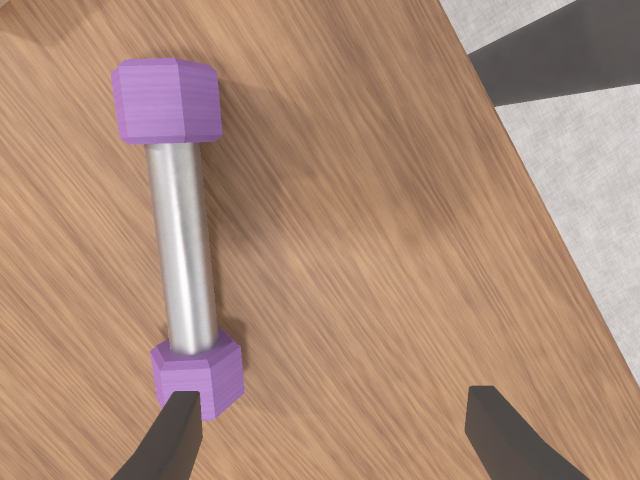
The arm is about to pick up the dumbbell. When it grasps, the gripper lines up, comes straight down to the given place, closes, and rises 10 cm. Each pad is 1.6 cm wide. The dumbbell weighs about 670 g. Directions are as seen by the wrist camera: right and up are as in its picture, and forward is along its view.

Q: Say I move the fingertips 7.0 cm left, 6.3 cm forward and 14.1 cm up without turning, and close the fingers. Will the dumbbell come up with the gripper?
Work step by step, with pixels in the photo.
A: Open fingertips: (80, 27) and (257, 31)
Their height above the table: 1.7 cm
Way in: clear.
Between the pads: nothing. They close 0.7 cm to the side of it.
Answer: No

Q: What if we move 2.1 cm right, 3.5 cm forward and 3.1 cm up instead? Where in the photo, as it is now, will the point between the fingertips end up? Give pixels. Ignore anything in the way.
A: (389, 290)

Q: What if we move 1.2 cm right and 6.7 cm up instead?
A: (378, 178)

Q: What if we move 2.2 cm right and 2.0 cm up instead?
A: (411, 341)

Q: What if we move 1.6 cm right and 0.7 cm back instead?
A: (396, 423)

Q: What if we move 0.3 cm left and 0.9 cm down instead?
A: (326, 443)

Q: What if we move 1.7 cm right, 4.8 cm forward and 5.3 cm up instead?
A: (374, 231)

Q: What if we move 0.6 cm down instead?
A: (335, 435)
